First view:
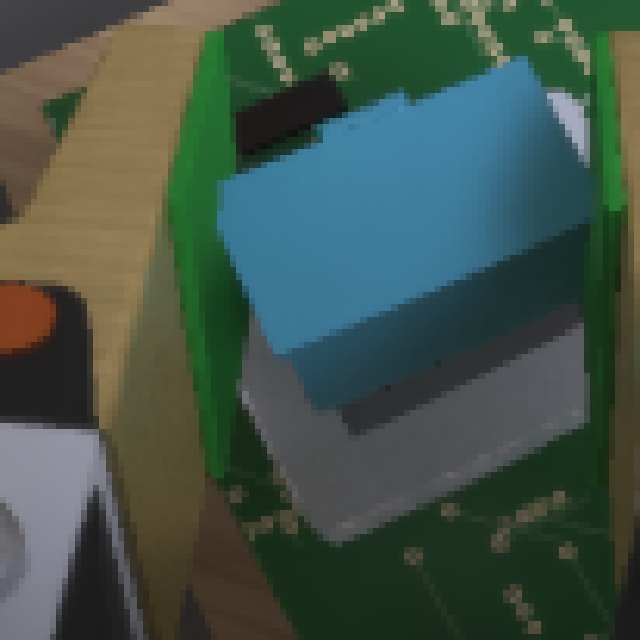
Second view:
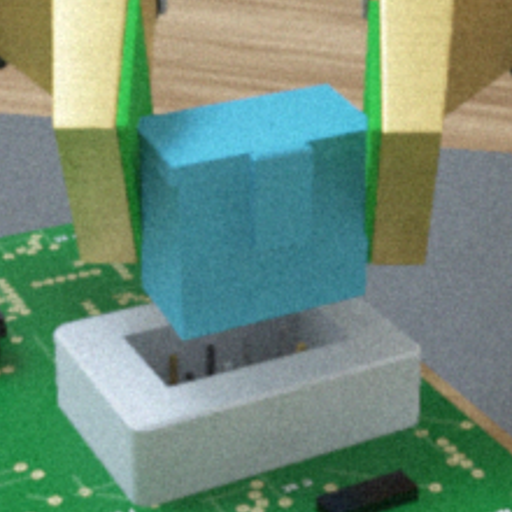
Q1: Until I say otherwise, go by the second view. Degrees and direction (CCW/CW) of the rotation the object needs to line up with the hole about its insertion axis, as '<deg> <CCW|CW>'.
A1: 2.4 CCW

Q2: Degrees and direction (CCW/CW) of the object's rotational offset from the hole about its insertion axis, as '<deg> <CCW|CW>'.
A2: 2.4 CW

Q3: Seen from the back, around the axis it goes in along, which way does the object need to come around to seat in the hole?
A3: Counterclockwise

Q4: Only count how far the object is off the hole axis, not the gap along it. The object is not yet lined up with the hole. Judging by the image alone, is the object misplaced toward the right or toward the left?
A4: Toward the right

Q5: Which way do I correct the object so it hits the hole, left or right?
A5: left

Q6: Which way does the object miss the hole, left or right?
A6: right

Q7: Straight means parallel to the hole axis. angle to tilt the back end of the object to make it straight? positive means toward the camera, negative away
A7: -3.6°

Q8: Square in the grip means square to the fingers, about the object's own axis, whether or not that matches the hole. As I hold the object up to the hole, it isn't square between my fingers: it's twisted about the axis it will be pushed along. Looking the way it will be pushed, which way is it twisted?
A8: Counterclockwise

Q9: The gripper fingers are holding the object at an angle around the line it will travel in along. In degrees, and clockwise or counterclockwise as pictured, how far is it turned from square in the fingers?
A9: 26.0 degrees, counterclockwise

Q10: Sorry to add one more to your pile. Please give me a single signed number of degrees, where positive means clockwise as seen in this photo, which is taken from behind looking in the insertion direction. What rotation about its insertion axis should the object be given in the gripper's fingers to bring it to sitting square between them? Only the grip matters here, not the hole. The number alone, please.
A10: 26.0
